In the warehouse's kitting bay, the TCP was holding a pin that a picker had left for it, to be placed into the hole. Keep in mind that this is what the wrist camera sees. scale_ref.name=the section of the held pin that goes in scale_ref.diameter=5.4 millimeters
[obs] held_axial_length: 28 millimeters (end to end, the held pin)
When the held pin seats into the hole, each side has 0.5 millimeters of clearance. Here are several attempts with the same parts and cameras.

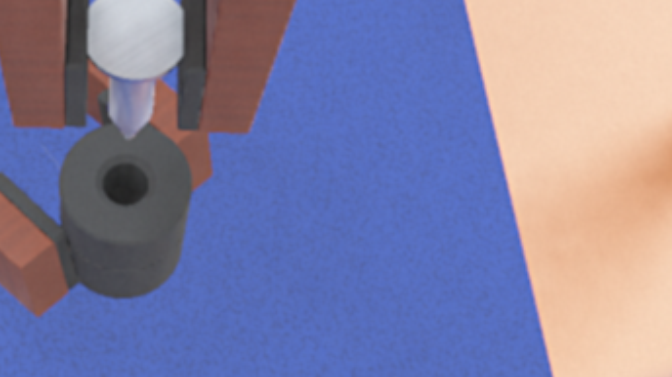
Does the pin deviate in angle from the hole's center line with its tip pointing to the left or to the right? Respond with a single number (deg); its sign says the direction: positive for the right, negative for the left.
0.0
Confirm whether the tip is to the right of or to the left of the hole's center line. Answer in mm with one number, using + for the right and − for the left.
0.0
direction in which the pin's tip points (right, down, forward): [-0.02, 0.38, 0.92]

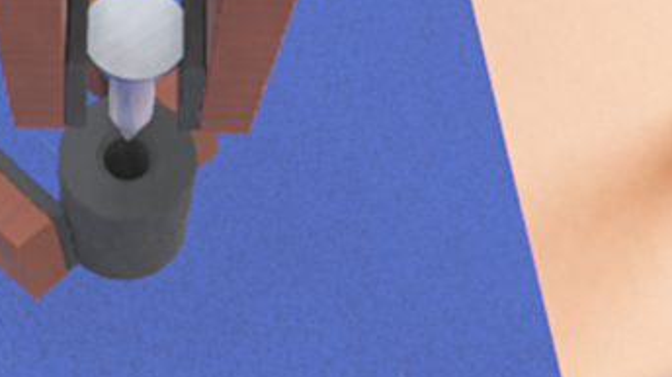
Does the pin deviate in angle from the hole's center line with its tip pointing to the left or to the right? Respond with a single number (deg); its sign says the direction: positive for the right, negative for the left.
0.0
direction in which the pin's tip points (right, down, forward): [-0.02, 0.38, 0.92]

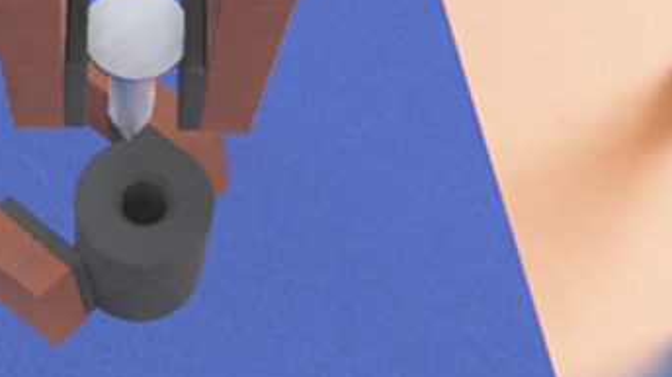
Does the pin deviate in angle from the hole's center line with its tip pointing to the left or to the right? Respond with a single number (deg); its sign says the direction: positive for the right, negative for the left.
0.0
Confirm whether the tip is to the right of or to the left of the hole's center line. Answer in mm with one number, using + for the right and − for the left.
-2.7
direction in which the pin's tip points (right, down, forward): [-0.02, 0.39, 0.92]

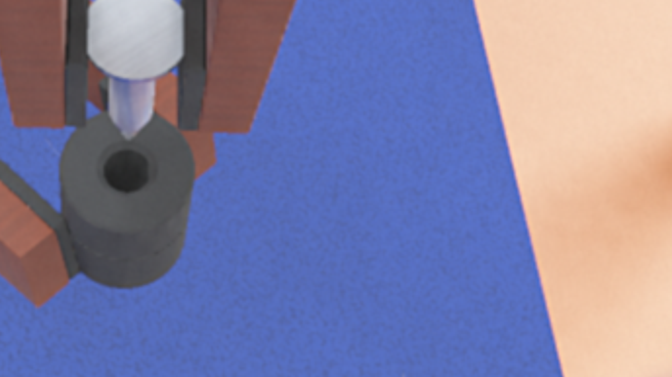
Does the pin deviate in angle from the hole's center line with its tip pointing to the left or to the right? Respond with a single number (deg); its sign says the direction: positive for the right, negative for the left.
-0.3
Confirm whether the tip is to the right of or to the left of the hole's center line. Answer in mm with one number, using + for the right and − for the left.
0.0
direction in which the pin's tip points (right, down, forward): [-0.02, 0.38, 0.92]

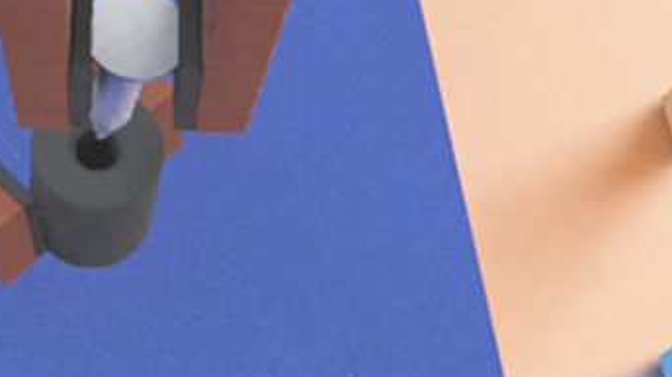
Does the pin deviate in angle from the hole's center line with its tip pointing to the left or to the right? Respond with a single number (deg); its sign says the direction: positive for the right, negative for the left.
-5.5
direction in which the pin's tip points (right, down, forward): [-0.15, 0.38, 0.91]

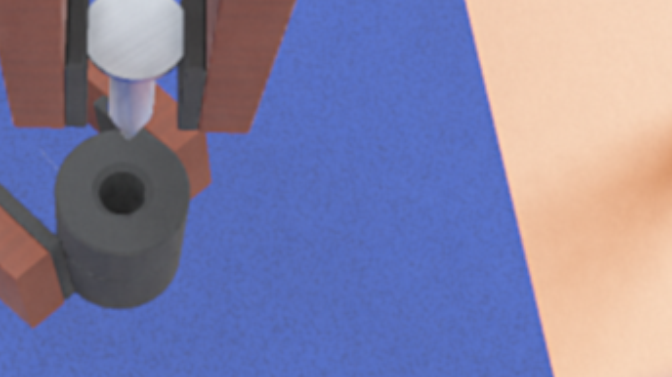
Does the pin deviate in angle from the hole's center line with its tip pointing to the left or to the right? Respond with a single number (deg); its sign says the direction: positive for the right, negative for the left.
0.0
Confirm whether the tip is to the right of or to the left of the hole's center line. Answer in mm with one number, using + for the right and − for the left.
+0.4
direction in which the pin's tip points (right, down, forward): [-0.02, 0.38, 0.92]

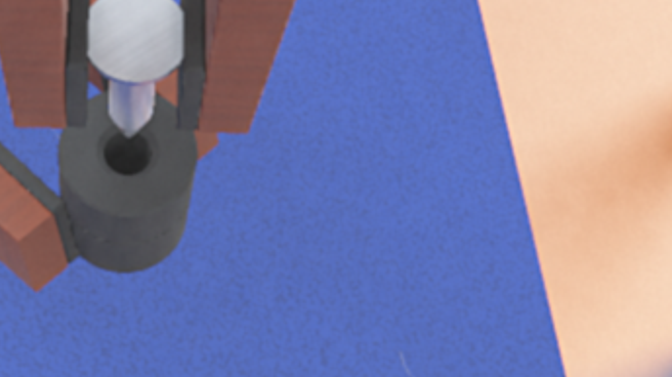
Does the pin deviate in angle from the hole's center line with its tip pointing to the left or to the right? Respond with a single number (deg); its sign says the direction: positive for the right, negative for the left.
0.0
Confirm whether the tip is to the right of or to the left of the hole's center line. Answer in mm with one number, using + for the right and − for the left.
0.0
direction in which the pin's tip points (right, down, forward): [-0.02, 0.36, 0.93]

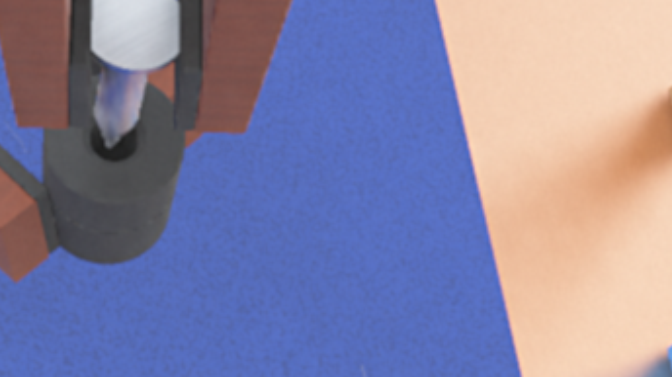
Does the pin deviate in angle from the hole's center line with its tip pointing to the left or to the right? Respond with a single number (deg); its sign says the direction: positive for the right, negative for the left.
-2.2
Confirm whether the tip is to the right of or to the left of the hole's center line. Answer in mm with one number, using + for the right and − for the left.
-0.5
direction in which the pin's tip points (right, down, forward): [-0.10, 0.45, 0.89]
